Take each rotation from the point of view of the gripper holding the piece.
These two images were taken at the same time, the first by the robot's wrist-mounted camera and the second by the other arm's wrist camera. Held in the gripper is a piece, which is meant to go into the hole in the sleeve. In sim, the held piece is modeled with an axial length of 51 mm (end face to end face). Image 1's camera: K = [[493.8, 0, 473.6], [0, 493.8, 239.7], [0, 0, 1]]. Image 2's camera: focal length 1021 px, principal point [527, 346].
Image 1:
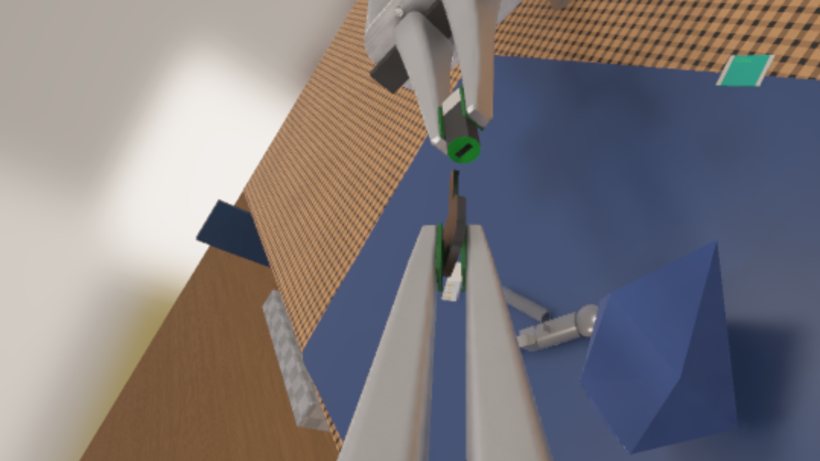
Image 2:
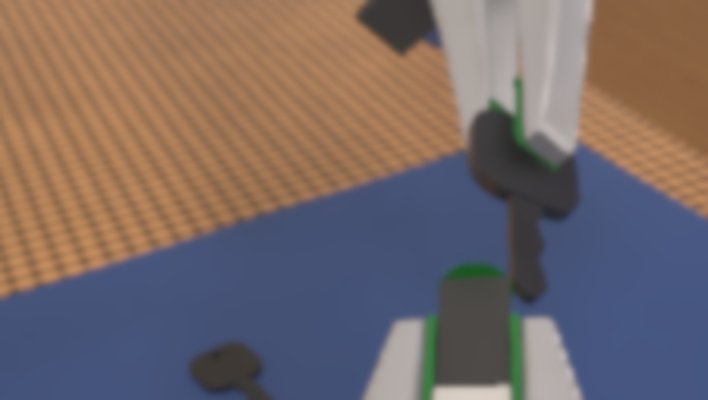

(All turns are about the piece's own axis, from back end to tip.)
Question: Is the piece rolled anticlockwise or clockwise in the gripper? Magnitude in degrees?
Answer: Clockwise, 17 degrees
